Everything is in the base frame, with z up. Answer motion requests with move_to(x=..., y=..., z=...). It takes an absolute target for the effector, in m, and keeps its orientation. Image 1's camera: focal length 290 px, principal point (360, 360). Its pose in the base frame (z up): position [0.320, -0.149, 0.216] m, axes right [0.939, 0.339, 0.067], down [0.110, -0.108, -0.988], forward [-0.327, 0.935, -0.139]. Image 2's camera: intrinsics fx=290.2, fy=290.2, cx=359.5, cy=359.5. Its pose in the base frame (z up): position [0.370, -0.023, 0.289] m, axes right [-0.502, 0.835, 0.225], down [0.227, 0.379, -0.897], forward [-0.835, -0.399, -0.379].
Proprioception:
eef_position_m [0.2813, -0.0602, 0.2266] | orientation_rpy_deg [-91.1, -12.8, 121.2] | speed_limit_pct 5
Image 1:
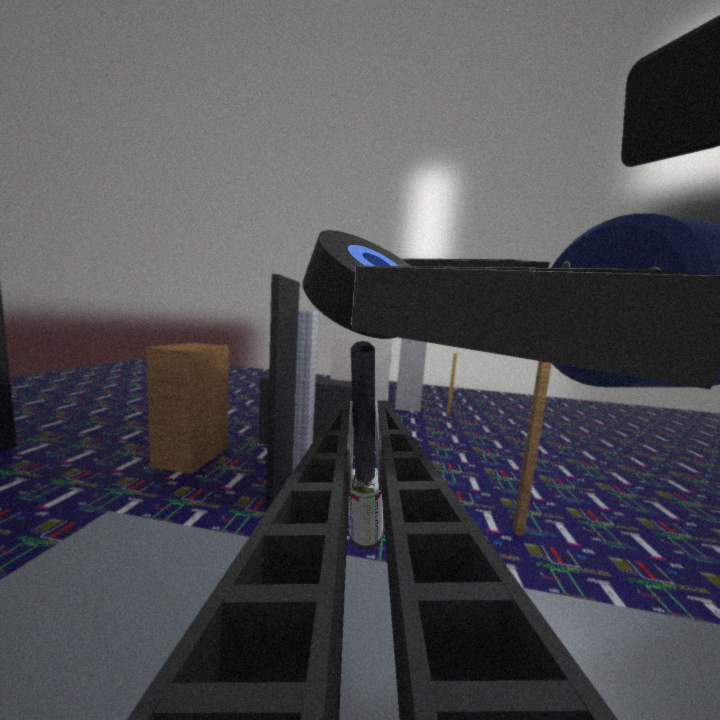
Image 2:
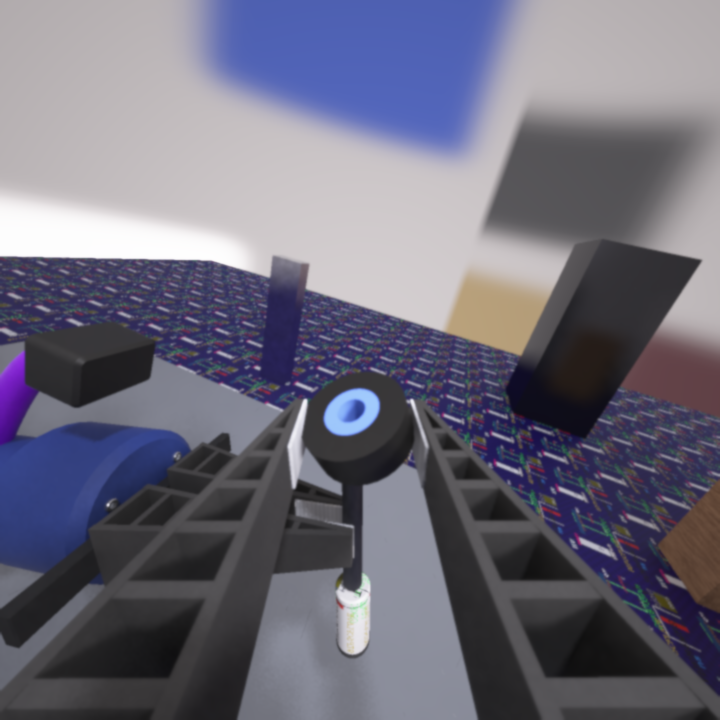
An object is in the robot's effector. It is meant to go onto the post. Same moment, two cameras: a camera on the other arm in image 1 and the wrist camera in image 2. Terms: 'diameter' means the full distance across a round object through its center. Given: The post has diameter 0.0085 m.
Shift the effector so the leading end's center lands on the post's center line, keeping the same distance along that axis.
move_to(x=0.2847, y=-0.0638, z=0.2257)
